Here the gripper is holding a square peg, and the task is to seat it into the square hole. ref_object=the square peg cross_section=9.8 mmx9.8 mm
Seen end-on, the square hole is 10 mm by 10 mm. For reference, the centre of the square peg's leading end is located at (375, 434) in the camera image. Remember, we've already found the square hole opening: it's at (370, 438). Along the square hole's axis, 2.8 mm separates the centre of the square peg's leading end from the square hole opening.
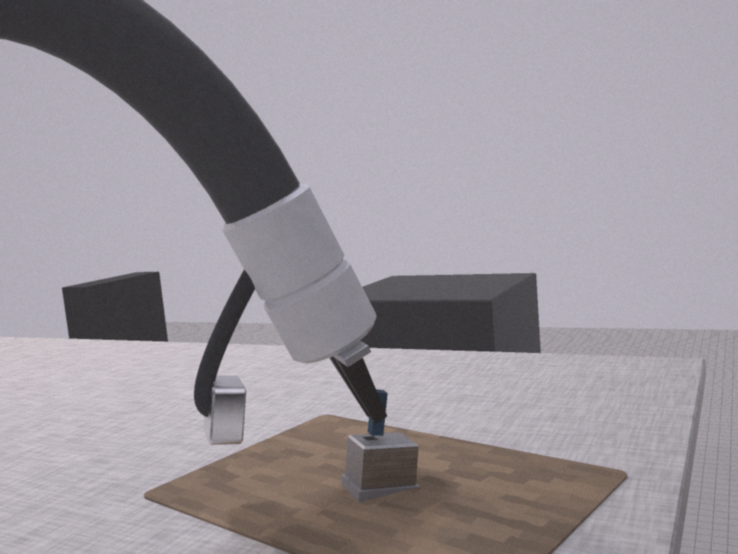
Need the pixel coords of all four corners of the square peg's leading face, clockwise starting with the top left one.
(367, 432), (379, 432), (383, 436), (371, 436)
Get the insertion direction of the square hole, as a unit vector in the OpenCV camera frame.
[-0.07, 1.00, 0.07]
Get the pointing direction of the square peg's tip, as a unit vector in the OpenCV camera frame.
[-0.10, 0.99, 0.08]
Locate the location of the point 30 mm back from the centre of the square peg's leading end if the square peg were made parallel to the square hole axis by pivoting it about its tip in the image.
(378, 395)
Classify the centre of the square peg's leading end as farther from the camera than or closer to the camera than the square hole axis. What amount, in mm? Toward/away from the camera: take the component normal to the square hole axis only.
Can't tell exactly from this view: somewhere between 7 mm closer and 4 mm farther. A closer look or another angle would help.
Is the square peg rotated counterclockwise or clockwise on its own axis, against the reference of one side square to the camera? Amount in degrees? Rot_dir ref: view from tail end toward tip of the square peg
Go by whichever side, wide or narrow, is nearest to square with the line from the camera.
Hard to tell from this view: somewhere between 4.0° counterclockwise and 41.0° counterclockwise. I'd look again from closer, or from another side.
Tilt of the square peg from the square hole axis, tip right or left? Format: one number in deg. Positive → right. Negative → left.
-1.9
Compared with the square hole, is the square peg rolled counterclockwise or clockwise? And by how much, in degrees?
Unclear from this view: somewhere between 9.0° clockwise and 28.0° counterclockwise. A closer look or another angle would help.
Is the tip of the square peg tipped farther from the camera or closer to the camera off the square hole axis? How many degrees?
farther, 0.8°
